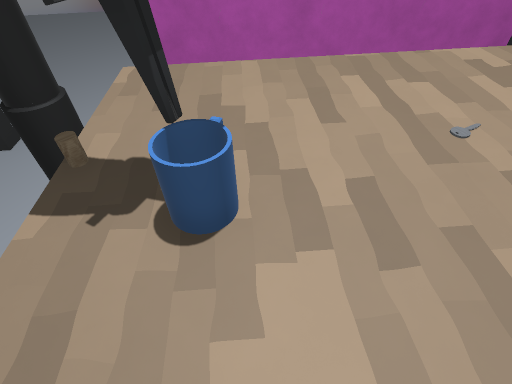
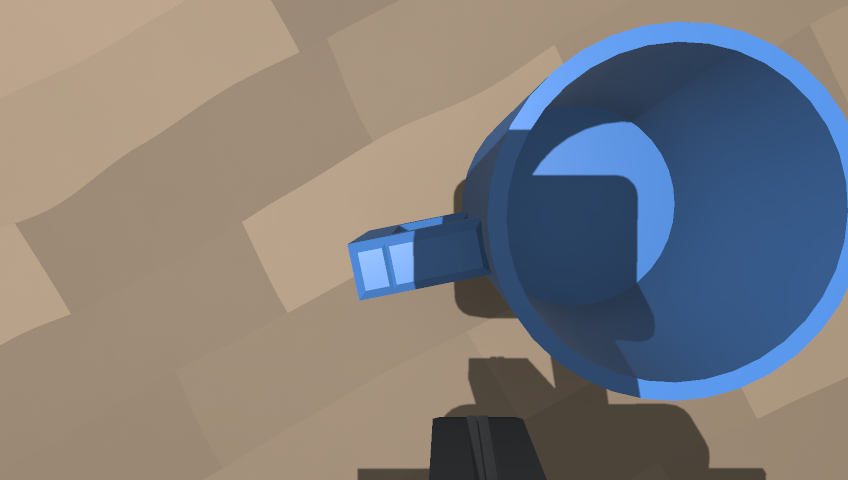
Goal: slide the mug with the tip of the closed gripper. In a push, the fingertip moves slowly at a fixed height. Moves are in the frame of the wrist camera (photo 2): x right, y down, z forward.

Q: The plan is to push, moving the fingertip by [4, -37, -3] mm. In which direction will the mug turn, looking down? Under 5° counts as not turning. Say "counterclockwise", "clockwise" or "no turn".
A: clockwise
